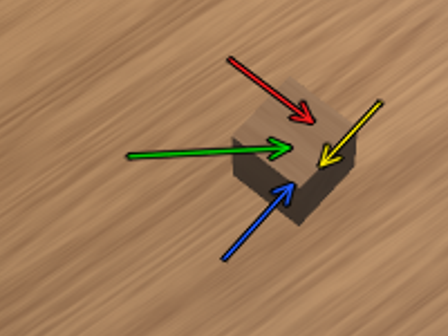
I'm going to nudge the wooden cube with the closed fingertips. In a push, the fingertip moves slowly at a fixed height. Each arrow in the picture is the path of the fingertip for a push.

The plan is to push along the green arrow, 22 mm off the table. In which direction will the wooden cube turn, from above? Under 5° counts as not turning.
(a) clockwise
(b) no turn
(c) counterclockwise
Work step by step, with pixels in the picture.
The push goes from [129, 156] to [288, 147].
In the picture, it goes mostly right.
The center of mass is at [294, 151].
The push's line passes through the center of mass.
Pushing right, through the center of mass, slides it with almost no turn.
Answer: b
